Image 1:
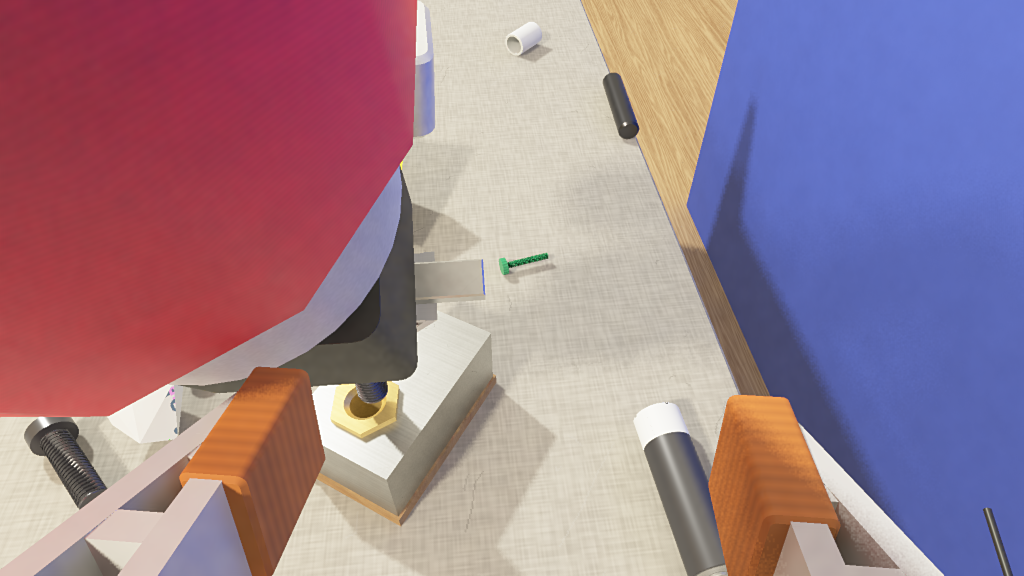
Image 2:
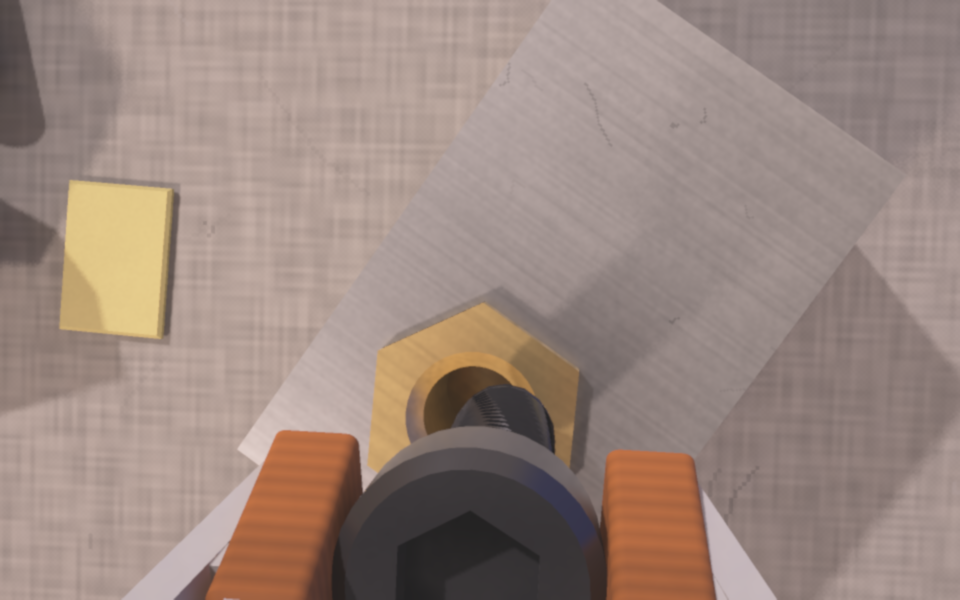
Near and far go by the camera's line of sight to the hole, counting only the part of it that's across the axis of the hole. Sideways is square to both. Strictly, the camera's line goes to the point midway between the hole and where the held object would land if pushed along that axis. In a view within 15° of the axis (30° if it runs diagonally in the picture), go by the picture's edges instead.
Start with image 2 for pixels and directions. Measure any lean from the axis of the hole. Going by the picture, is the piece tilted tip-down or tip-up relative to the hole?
tip-up
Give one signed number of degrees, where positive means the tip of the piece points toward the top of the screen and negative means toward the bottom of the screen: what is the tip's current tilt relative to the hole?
2
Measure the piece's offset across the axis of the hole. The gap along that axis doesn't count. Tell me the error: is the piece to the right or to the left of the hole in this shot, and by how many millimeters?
To the right, 4.5 millimeters
